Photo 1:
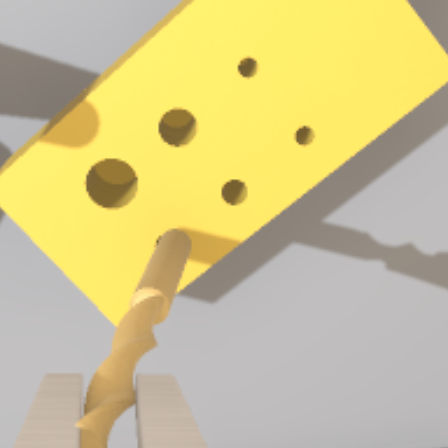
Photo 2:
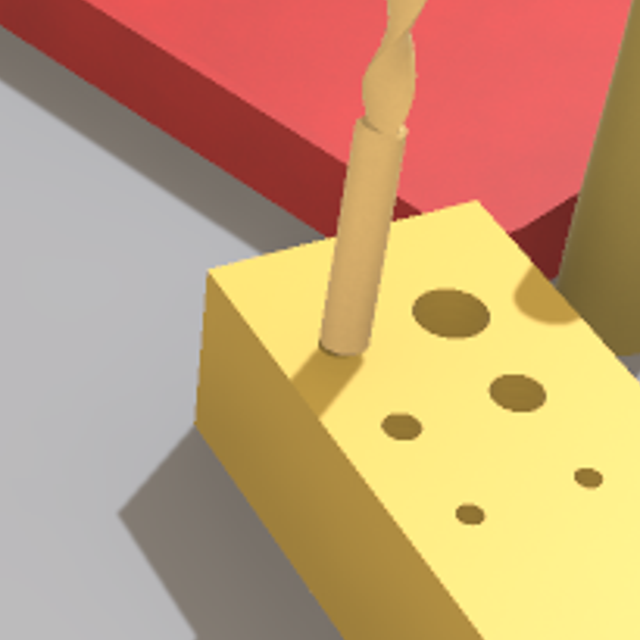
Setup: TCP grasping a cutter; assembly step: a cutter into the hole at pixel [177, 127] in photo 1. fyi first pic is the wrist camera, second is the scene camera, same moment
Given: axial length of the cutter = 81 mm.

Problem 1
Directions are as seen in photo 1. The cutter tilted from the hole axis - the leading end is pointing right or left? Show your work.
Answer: Leading end at [175, 243]
50 mm back along its center line: [135, 340]
If it were straight, that would be at [178, 348]
The difference has a component of 43.5 px left
At about 6.13 px/mm, that's 43.5 / 6.13 = 7.1 mm
Its back end leans asin(7.1 / 50) = 8° that way, so its leading end points right
So: right
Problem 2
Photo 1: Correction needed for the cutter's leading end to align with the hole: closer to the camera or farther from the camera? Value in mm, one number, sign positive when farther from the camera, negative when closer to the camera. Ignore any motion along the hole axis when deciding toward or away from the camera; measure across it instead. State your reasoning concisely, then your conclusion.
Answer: Photo 1: leading end at [175, 243], hole at [177, 127]
Photo 2: leading end at [343, 344], hole at [517, 393]
Let g be the gap along the axis, d the offset away from photo 1's camera, and s the offset to the right in photo 1
s ≈ -1.6 mm
In photo 1 it looks 25.5 mm out along the axis: 0.2 g + 0.98 d + 0.02 s = 25.5
In photo 2 it looks 2.3 mm out along the axis: 0.76 g + 0.01 d - 0.65 s = 2.3
Solving: g = 1.3 mm, d = 25.8 mm
So: -25.8
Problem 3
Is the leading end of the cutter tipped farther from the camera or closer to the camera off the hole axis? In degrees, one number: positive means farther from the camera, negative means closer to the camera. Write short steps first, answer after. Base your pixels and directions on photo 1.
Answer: Leading end at [175, 243]
50 mm back along its center line: [135, 340]
If it were straight, that would be at [178, 348]
The difference has a component of 7.8 px closer to the camera
At about 5.5 px/mm, that's 7.8 / 5.5 = 1.4 mm
Its back end leans asin(1.4 / 50) = 2° that way, so its leading end points farther from the camera
So: +2
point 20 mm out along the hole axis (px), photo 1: [179, 148]
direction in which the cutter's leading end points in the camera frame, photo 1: [0.20, -0.31, 0.93]
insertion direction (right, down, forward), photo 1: [0.06, -0.34, 0.94]
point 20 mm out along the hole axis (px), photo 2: [536, 284]
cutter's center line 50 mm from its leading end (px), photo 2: [397, 36]
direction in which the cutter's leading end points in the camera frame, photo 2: [-0.13, 0.87, 0.48]
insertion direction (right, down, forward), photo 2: [-0.07, 0.80, 0.59]
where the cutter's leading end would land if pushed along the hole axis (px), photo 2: [342, 353]
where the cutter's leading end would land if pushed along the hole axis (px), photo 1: [175, 241]
